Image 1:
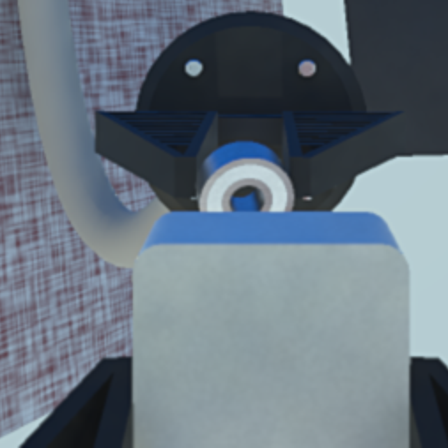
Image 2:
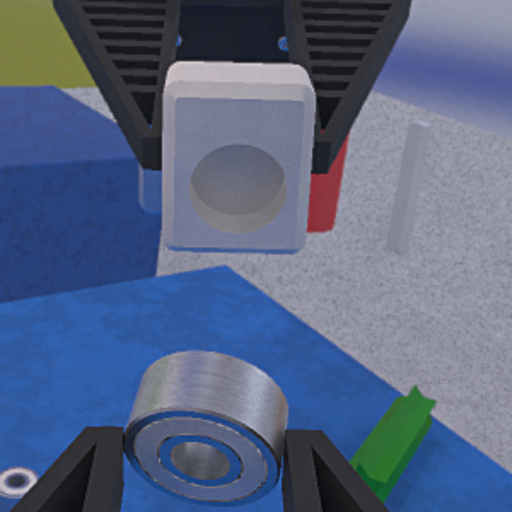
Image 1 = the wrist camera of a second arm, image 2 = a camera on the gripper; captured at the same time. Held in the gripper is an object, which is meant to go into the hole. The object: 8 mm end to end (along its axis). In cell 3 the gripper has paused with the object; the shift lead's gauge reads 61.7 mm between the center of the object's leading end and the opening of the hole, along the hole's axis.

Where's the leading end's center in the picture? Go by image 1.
(247, 201)
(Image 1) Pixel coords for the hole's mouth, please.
(273, 327)
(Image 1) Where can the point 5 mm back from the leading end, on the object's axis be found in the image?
(243, 189)
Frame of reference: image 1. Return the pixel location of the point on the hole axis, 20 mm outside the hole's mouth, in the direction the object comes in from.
(272, 274)
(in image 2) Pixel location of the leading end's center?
(213, 402)
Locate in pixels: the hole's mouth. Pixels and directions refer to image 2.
(238, 189)
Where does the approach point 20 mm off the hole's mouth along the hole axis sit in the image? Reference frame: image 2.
(241, 238)
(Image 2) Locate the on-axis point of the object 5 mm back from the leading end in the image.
(205, 437)
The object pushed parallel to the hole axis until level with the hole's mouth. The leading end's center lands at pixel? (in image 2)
(214, 192)
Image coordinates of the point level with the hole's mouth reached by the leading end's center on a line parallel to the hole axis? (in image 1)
(236, 321)
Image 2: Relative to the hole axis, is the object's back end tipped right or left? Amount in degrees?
11° left
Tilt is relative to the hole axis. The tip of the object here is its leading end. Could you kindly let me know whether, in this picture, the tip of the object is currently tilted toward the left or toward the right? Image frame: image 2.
The tip is tilted toward the right.
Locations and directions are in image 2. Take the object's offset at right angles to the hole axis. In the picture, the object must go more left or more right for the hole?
More right
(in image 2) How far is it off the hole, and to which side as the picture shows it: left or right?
4.7 mm to the left
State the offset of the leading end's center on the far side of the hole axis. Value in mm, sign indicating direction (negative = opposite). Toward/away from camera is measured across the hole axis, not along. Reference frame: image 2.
0.5
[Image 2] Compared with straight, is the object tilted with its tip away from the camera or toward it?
It's tilted with its tip toward the camera.
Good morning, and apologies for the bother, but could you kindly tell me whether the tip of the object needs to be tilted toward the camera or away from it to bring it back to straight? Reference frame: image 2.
Away
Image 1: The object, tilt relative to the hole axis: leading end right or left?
Right
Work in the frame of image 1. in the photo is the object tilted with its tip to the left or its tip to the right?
right
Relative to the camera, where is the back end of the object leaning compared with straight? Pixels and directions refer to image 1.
Toward the camera
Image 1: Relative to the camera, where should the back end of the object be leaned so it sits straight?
Away from the camera
